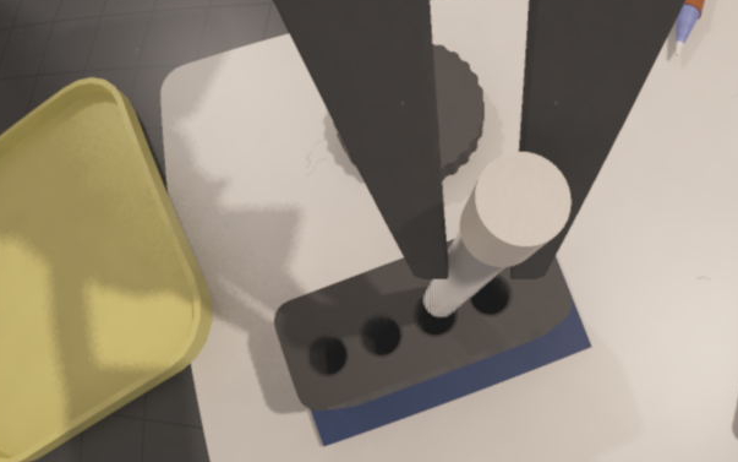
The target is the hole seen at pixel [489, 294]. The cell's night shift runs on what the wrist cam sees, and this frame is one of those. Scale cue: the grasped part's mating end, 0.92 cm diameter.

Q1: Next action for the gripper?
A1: Swing the grasped part's top 8° left, pivoting on its leading end. Move the grasped part 13 mm right and 2 mm up in the image. Then slide it straight in.

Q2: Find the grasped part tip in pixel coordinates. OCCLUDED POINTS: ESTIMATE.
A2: [440, 300]

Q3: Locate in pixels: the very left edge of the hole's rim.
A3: [470, 294]

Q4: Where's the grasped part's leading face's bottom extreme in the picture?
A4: [440, 315]

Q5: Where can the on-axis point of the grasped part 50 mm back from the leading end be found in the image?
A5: [464, 271]

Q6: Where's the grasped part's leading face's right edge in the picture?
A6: [456, 300]

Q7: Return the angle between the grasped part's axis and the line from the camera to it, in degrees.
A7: 8°

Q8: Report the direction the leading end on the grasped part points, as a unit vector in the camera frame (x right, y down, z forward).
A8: [-0.15, 0.15, 0.98]

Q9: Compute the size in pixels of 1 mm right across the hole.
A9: 3.7

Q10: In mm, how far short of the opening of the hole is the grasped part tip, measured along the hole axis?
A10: Can't tell exactly when looking along the axis: probably 0 to 5 mm. A look from the side would settle it.

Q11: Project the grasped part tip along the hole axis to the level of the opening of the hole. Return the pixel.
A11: [440, 301]
